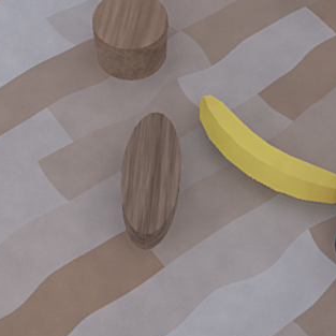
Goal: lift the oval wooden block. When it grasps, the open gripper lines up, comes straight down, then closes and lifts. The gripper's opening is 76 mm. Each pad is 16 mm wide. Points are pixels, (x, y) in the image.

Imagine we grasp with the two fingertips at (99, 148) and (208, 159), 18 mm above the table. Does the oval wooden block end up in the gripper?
Yes.
